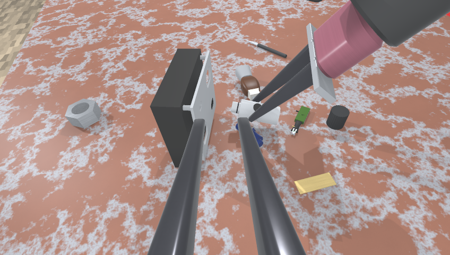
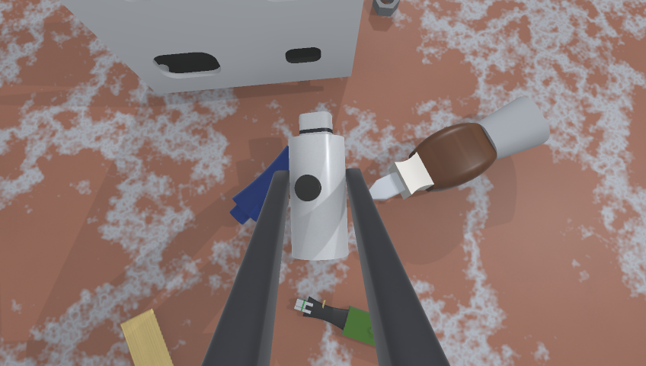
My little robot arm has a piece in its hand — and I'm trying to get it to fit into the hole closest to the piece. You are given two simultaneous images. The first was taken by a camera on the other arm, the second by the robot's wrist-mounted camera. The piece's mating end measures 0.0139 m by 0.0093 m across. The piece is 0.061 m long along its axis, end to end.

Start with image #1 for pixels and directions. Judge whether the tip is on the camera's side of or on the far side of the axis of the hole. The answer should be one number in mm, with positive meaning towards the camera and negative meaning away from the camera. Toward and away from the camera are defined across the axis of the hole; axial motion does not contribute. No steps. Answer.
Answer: -6.4

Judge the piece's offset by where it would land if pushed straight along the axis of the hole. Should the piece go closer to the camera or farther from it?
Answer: Closer

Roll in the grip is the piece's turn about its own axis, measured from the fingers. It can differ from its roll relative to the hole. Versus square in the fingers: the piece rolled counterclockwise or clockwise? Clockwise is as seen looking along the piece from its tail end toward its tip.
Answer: counterclockwise

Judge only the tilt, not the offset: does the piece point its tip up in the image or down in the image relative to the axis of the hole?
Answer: up

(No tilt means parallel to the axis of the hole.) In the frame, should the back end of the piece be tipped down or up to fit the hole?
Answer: up

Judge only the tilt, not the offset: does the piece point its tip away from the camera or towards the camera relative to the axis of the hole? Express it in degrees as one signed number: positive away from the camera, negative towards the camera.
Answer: -4

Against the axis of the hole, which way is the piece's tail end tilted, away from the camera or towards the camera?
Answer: away

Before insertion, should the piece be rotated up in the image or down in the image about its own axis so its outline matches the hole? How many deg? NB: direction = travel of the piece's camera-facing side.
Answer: up, 20 degrees
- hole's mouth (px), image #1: (212, 103)
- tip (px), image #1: (231, 106)
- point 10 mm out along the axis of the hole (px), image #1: (219, 104)
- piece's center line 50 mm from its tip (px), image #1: (269, 114)
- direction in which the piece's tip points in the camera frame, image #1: [-0.98, -0.20, 0.04]
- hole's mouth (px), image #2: (303, 55)
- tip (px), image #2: (315, 114)
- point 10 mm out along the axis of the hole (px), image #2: (305, 76)
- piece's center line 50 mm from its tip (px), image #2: (319, 229)
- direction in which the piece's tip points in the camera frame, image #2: [-0.03, -1.00, 0.03]
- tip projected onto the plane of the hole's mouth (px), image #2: (310, 63)
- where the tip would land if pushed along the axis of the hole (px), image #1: (213, 106)

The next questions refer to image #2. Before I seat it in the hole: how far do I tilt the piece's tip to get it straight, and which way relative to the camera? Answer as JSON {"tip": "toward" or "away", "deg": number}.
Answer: {"tip": "away", "deg": 10}

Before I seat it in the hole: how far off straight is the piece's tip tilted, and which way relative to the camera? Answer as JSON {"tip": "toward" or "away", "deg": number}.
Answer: {"tip": "toward", "deg": 10}
